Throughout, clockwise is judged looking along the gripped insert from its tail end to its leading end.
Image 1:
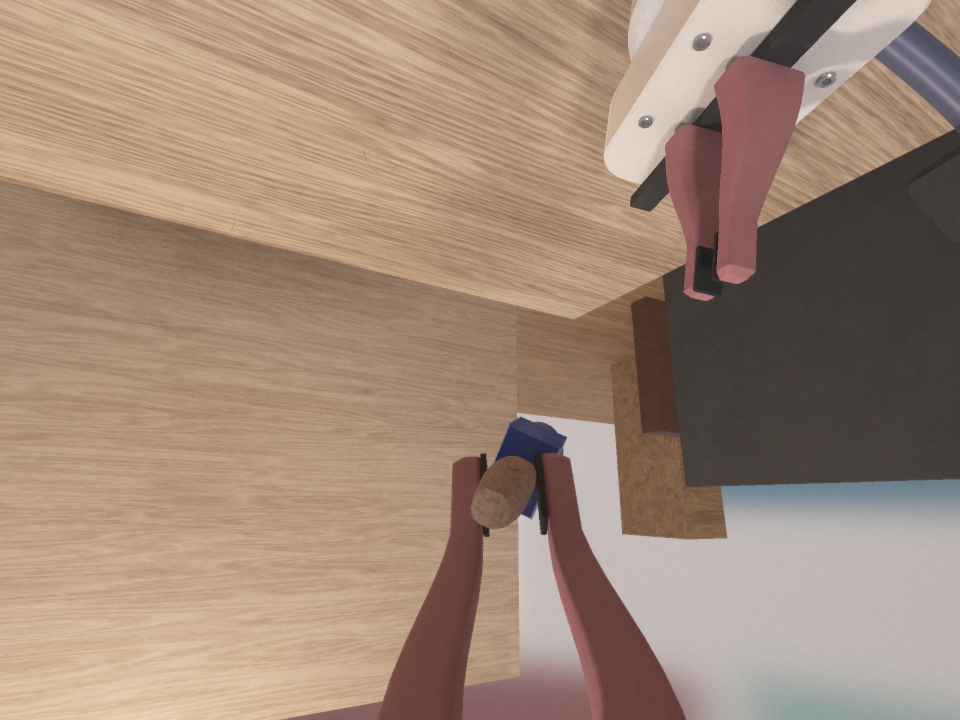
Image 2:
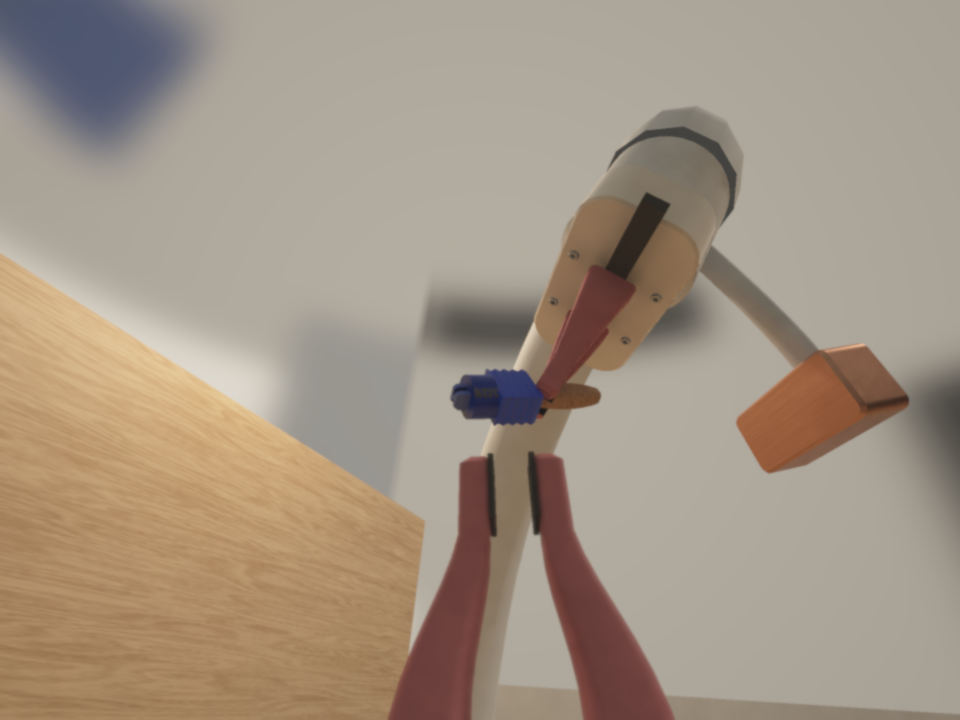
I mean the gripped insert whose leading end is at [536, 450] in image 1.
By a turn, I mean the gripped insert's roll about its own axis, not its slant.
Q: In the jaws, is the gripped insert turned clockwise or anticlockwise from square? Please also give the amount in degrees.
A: Clockwise, 26°

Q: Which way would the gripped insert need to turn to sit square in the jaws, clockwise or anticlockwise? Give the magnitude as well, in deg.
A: Anticlockwise, 26°
